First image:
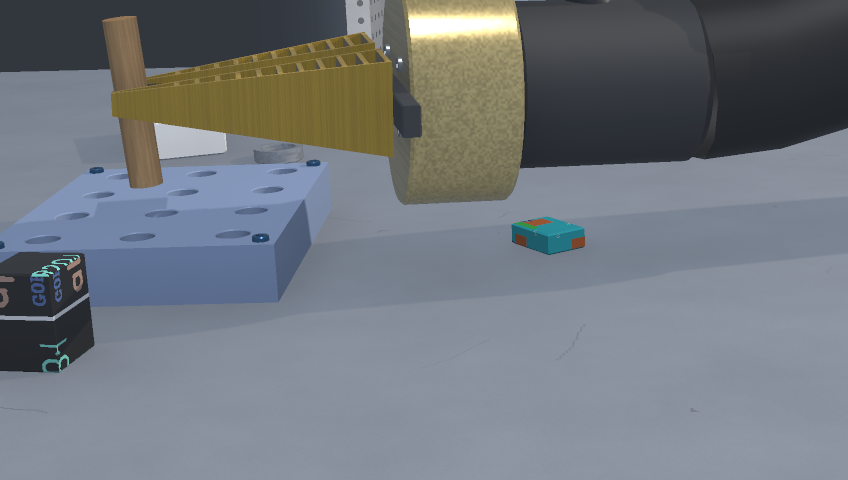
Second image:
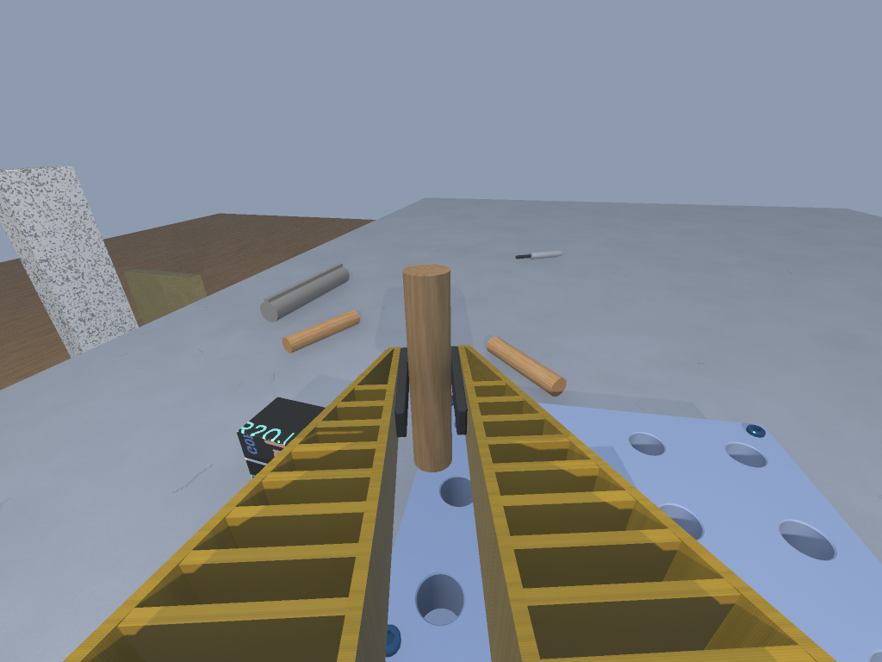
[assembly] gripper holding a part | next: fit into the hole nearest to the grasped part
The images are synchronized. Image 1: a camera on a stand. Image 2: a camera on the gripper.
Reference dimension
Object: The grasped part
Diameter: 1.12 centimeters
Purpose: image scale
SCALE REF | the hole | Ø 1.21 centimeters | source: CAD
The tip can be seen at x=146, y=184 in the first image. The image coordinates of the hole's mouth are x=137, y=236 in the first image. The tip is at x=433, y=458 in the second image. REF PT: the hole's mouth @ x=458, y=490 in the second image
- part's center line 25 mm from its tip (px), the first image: x=134, y=112
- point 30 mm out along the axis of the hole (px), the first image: x=128, y=151
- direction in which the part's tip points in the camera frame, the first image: [0.11, 0.96, 0.27]
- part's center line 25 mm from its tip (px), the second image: x=430, y=385
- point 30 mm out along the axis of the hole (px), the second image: x=459, y=418
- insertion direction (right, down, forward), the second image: [0.01, 0.89, 0.45]
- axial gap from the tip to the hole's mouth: 19.9 mm
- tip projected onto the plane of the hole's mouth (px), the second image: x=434, y=505
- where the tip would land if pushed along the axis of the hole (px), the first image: x=152, y=241
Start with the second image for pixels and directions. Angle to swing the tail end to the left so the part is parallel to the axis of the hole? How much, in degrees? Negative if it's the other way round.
-1
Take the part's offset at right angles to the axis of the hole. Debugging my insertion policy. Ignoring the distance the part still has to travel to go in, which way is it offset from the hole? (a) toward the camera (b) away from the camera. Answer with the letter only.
a
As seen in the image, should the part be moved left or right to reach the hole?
Right
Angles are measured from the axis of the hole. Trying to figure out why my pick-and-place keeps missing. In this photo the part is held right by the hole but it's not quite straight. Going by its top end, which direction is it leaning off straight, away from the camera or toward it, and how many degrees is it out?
Away from the camera, 3°
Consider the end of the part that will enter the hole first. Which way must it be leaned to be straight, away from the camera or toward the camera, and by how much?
Away from the camera, 3°
